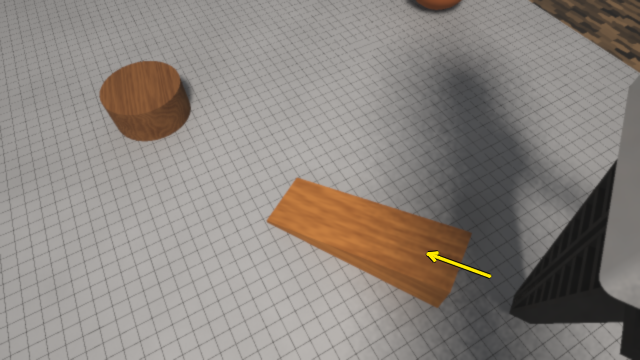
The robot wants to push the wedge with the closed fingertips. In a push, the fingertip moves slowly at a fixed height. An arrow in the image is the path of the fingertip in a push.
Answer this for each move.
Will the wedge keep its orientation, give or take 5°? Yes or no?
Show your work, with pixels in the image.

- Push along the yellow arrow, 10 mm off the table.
Center of mass: (384, 241)
Path: (489, 276) to (428, 253)
Looking along the push, its line passes 2 mm right of the center of mass.
That leaves almost no lever to turn it.
Answer: Yes
